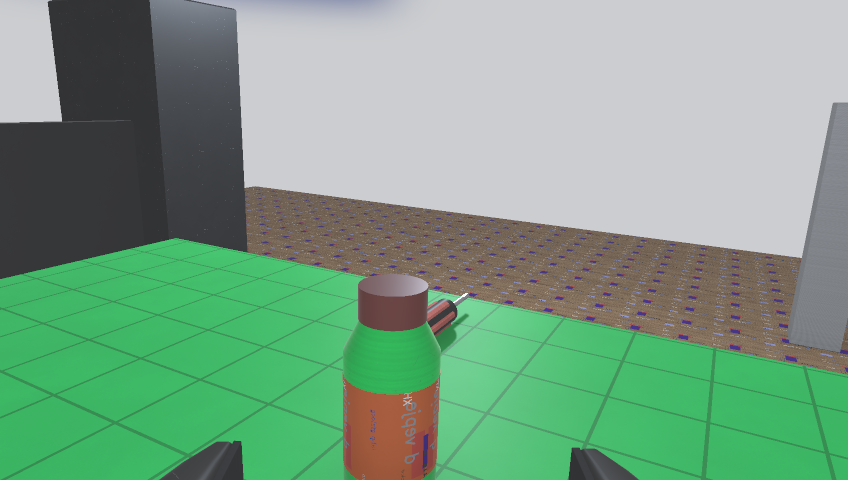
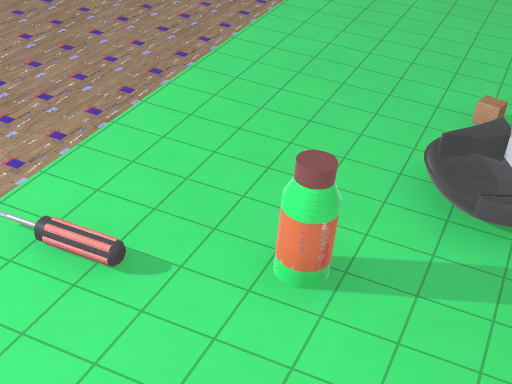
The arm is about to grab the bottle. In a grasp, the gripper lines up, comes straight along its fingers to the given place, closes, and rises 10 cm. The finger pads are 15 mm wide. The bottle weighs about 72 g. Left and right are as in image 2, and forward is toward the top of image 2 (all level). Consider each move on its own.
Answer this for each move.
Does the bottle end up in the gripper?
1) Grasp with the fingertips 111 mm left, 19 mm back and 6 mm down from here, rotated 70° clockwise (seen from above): Yes.
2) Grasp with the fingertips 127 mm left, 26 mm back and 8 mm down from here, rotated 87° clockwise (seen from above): No.
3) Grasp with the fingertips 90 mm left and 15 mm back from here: No.
